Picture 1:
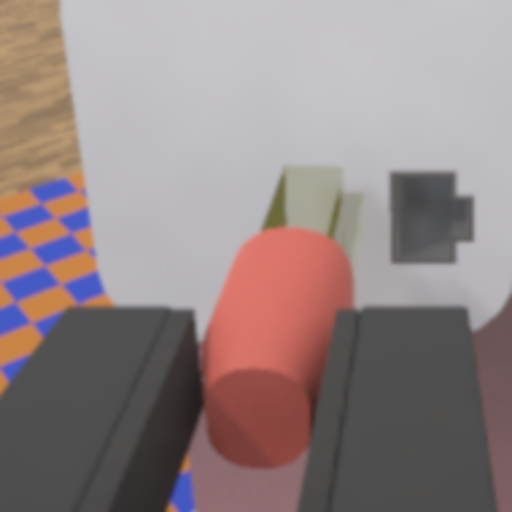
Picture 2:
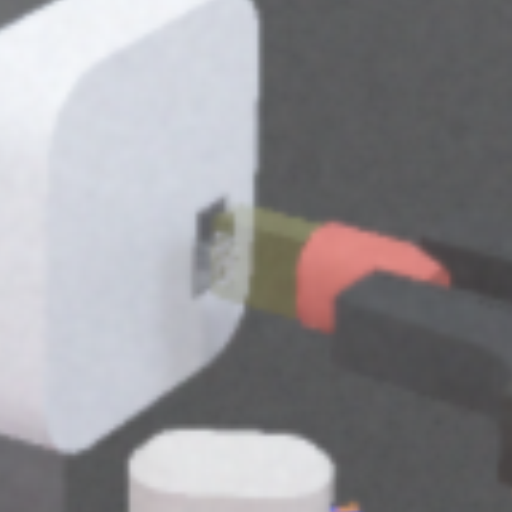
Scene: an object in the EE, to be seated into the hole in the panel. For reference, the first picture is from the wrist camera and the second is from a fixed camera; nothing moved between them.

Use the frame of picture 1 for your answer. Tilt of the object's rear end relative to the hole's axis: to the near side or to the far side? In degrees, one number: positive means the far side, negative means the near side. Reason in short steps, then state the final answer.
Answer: If it were straight, the object would be seen about 31° from end-on
It's seen about 31° from end-on
Its rear end leans 31 - 31 = 0°
Final answer: 0
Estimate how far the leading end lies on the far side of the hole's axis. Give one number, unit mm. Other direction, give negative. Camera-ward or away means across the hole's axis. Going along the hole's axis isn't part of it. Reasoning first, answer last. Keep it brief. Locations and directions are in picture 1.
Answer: Picture 1: leading end at (315, 210), hole at (423, 218)
Picture 2: leading end at (222, 248), hole at (209, 246)
Let g be the gap along the axis, d the offset away from picture 1's camera, and s the offset to the right in picture 1
s ≈ -12.9 mm
In picture 1 it looks -0.2 mm out along the axis: 0.51 g + 0.85 d + 0.09 s = -0.2
In picture 2 it looks 1.8 mm out along the axis: 0.88 g + 0.15 d + 0.45 s = 1.8
Solving: g = 9.4 mm, d = -4.5 mm
Final answer: -4.5
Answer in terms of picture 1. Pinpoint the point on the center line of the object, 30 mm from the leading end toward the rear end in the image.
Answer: (265, 391)
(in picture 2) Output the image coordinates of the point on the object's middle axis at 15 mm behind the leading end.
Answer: (316, 273)
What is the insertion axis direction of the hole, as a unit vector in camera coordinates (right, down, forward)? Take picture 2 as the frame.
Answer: [-0.91, -0.22, 0.36]
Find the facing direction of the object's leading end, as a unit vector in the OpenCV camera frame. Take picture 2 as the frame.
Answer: [-0.91, -0.22, 0.36]
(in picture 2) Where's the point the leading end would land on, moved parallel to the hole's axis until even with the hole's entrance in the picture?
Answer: (165, 232)
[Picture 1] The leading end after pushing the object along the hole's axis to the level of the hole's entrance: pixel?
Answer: (325, 171)
